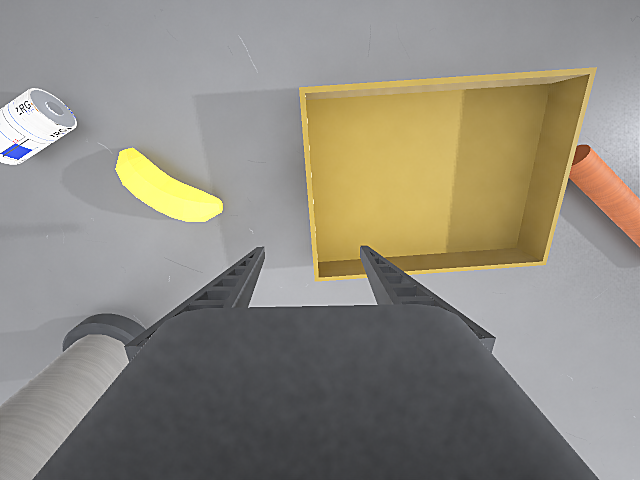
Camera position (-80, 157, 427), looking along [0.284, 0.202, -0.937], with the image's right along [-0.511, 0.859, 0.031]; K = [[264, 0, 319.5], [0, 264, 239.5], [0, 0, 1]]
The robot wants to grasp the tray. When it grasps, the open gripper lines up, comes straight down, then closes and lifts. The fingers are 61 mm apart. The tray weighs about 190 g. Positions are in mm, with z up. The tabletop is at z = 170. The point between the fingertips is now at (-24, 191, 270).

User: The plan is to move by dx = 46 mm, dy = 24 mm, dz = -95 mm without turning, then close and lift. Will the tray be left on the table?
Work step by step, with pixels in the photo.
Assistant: Open fingertips: (281, 262) and (339, 261)
Their height above the table: 6 mm
Way in: a finger hits the tray at (343, 279).
Answer: Yes.
